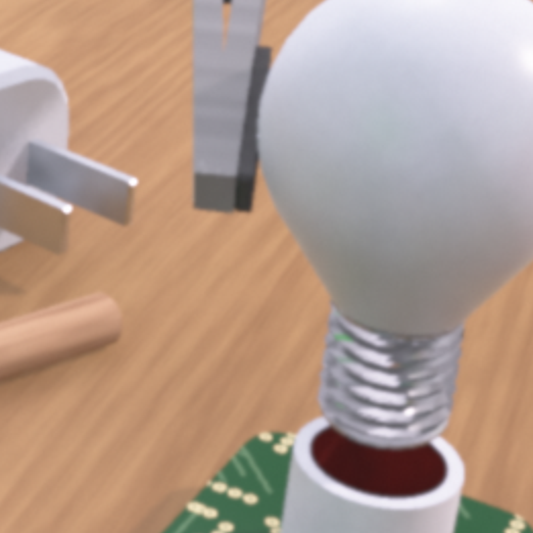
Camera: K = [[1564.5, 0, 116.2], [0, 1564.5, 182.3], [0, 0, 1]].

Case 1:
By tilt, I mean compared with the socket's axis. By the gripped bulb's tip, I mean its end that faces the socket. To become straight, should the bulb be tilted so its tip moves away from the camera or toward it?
It should be tilted so its tip moves toward the camera.

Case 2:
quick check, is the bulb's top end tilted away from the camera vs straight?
no

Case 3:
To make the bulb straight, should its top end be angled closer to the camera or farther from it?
It should be angled farther from the camera.

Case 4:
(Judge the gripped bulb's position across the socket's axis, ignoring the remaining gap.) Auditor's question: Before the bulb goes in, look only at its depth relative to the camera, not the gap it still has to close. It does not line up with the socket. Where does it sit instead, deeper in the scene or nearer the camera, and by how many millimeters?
Deeper in the scene, 2.5 mm

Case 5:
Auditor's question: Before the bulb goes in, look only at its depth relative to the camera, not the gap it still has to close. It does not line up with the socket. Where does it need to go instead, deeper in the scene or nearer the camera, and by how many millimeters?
Nearer the camera, 2.5 mm

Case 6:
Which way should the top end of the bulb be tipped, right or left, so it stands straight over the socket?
It should be tipped right.

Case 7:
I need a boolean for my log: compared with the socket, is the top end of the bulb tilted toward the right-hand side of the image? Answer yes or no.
no

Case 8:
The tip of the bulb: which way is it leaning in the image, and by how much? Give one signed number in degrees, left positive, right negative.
-2°
